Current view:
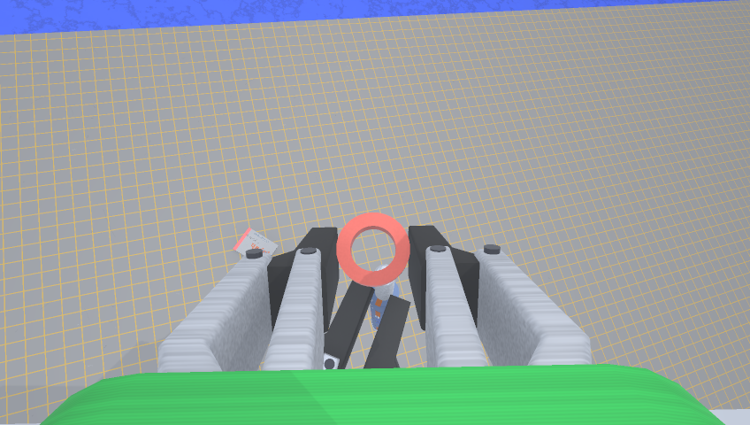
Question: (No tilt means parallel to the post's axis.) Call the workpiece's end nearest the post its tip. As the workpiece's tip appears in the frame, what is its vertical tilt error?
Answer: Tip tilted up
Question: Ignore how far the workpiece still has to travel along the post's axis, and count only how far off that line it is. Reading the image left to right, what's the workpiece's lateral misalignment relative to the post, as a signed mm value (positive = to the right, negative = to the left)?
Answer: -4.5 mm
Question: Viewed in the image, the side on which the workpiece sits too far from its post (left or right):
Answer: Left
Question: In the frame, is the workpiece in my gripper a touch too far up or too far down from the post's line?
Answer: up
